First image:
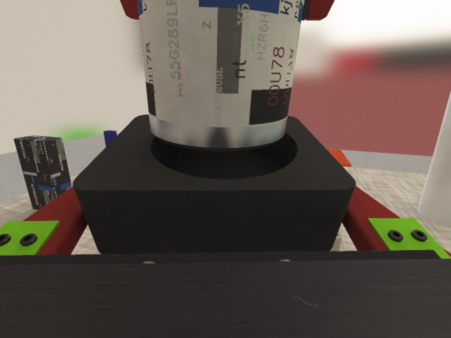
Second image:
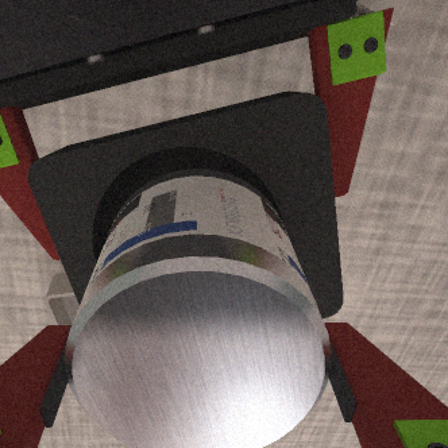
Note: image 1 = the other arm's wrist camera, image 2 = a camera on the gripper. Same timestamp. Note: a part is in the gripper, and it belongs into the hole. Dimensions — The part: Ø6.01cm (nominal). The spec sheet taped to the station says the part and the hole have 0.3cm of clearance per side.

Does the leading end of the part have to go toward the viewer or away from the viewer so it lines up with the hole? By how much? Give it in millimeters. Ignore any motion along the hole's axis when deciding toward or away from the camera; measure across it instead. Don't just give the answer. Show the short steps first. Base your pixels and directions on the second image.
The second image: leading end at [198, 257], hole at [189, 248]
The first image: leading end at [218, 130], hole at [224, 140]
Let g be the gap along the axis, d the offset away from the second image's camera, and s the offset to the right in the second image
s ≈ 3.3 mm
In the second image it looks 2.5 mm out along the axis: 0.33 g + 0.94 d - 0.03 s = 2.5
In the first image it looks 4.4 mm out along the axis: 0.92 g + 0.39 d + 0.1 s = 4.4
Solving: g = 3.8 mm, d = 1.4 mm
Answer: 1.4 mm toward

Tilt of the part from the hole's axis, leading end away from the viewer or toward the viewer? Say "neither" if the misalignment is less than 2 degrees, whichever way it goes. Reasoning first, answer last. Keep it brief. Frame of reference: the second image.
If it were straight, the part would be seen about 20° from end-on
It's seen about 27° from end-on
Its rear end leans 27 - 20 = 7° away from the viewer, so its leading end points toward the viewer
Answer: Toward

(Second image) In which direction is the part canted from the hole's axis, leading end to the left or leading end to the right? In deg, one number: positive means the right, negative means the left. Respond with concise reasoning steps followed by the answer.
Leading end at [198, 257]
50 mm back along its center line: [199, 348]
If it were straight, that would be at [198, 329]
The difference has a component of 2.1 px to the right
At about 4.11 px/mm, that's 2.1 / 4.11 = 0.5 mm
Its rear end leans asin(0.5 / 50) = 1° that way, so its leading end points to the left
Answer: -1

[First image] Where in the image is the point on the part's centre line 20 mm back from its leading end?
[219, 85]

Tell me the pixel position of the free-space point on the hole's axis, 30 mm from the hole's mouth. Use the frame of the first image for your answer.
[225, 71]

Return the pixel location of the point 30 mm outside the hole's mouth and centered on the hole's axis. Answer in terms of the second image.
[186, 283]

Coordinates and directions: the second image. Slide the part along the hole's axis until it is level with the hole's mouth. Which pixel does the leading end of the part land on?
[198, 253]

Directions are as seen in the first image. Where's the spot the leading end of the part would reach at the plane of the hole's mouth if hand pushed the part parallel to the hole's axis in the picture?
[218, 138]

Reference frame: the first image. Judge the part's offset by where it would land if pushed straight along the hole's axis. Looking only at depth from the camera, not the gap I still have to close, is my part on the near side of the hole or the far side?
It's on the far side.

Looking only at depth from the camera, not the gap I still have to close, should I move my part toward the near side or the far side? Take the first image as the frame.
Toward the near side.
